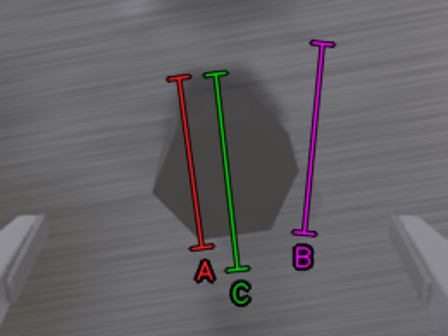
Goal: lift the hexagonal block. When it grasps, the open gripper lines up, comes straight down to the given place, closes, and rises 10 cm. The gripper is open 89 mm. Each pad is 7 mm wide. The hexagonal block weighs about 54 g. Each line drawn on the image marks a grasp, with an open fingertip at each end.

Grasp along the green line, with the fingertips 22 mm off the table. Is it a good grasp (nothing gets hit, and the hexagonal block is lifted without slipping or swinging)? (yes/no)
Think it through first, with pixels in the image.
Open fingertips: (215, 74) and (237, 269)
Way in: clear.
The fingers overlap it by 6 mm from their tips.
Width at the pads: 49 mm
Once gripped, the pads press on it head-on.
Weight: about 54 g
Center of mass: (224, 161), 1 mm horizontally from the middle of where it's gripped
The pads can hold that.
Answer: yes
